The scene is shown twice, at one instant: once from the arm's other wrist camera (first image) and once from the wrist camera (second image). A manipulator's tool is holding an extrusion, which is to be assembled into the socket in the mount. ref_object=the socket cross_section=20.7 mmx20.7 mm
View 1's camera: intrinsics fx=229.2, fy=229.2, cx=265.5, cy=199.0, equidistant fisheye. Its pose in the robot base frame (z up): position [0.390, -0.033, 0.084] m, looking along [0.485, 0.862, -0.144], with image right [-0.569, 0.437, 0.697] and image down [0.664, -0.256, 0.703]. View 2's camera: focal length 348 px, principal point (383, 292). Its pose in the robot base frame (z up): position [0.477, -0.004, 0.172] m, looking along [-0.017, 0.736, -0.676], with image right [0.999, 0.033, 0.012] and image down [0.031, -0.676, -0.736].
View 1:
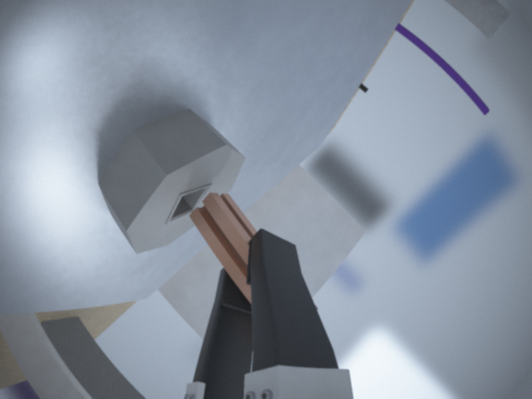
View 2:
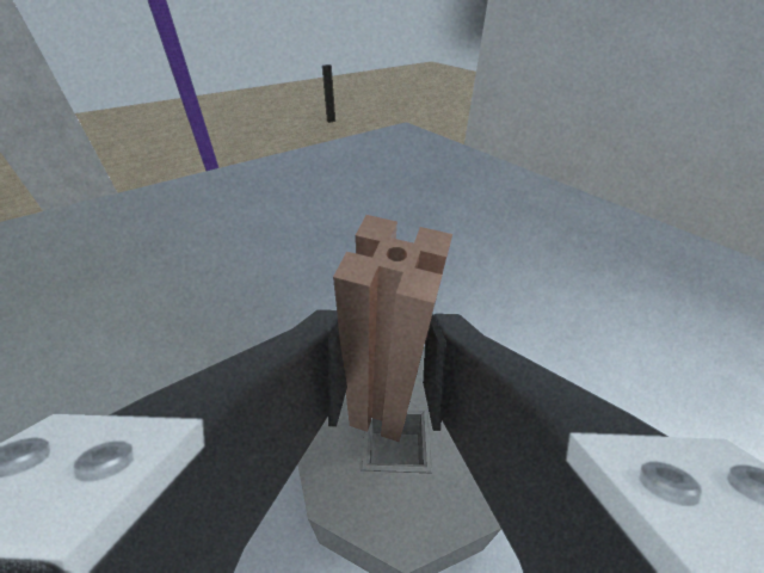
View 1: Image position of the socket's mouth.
(189, 204)

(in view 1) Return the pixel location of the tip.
(209, 204)

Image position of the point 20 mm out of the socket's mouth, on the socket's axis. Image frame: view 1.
(210, 228)

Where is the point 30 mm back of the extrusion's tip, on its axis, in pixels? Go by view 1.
(238, 245)

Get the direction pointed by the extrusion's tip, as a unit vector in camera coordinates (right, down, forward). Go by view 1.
[-0.61, -0.75, 0.25]

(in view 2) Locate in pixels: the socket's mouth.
(396, 436)

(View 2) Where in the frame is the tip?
(381, 409)

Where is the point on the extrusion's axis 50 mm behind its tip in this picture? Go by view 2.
(387, 345)

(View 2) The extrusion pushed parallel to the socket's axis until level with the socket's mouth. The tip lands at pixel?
(381, 419)

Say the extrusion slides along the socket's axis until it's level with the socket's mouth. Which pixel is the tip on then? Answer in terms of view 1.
(200, 194)

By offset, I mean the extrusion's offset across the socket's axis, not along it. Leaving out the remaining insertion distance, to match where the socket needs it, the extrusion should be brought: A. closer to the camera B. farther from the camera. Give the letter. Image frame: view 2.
A

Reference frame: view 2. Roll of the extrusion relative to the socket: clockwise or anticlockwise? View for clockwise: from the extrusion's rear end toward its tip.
clockwise

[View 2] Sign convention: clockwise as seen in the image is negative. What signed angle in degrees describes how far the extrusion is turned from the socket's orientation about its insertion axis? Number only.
-15

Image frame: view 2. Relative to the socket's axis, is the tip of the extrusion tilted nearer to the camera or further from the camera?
further

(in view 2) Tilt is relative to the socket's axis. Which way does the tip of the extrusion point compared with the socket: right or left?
Left

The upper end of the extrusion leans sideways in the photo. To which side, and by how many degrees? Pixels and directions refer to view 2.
Right, 2°

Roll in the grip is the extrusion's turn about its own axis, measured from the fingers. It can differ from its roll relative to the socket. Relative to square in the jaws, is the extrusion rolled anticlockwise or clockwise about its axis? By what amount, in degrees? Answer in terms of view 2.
clockwise, 15 deg

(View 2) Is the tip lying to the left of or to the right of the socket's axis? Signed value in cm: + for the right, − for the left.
-0.66

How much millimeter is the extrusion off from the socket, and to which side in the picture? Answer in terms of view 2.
6.6 mm to the left
